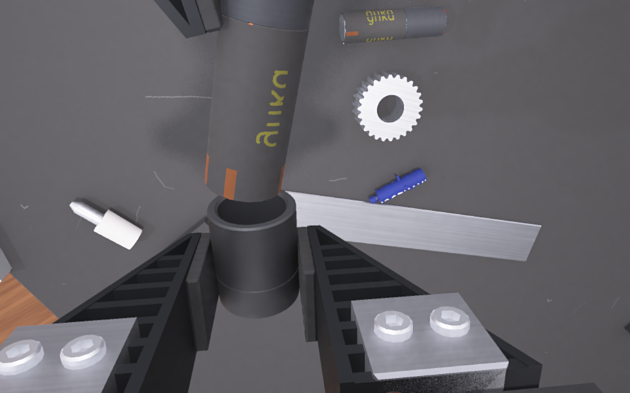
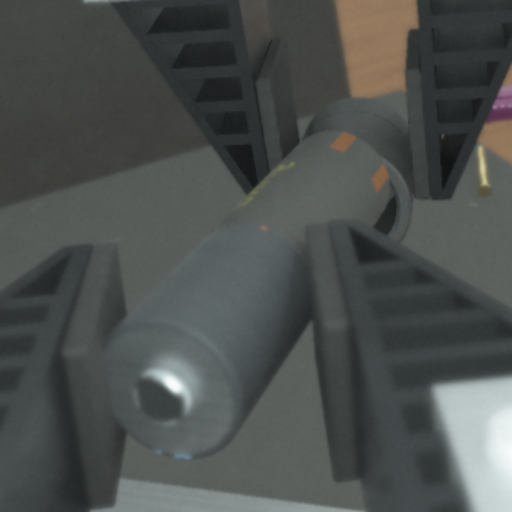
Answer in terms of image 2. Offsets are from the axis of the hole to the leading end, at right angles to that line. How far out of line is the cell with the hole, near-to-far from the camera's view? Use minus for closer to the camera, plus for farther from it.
-8 mm
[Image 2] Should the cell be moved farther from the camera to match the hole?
Yes
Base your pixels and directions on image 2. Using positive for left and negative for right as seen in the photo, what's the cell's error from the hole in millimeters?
+2 mm
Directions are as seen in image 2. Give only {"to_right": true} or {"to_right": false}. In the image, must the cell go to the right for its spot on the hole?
{"to_right": true}
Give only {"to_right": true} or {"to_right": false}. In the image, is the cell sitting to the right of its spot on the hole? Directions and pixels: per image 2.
{"to_right": false}
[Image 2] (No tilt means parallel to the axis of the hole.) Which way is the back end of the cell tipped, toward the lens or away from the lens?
Away from the lens
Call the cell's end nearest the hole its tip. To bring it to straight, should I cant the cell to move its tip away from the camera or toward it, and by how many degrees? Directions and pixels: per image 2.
Tip away from the camera, 4°
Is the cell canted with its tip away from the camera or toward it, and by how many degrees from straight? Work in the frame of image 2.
Tip toward the camera, 4°
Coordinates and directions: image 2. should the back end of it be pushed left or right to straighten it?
right
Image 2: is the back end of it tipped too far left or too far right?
left
